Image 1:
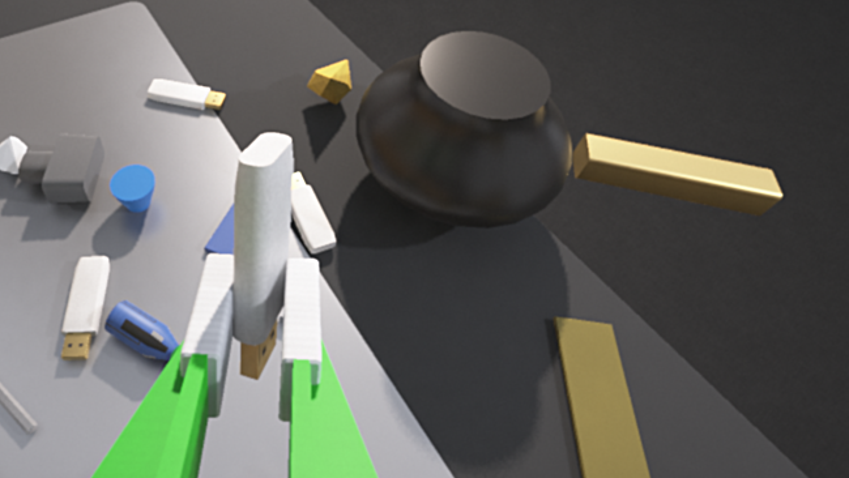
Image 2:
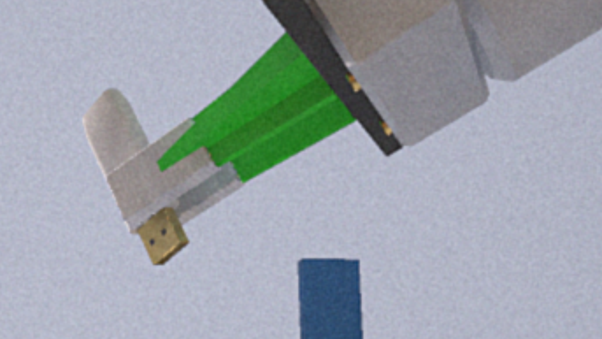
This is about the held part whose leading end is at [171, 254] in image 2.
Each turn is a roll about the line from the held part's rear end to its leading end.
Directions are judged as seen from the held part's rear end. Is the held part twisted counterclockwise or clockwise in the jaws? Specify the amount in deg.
Clockwise, 17°
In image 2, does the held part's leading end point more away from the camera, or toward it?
Toward
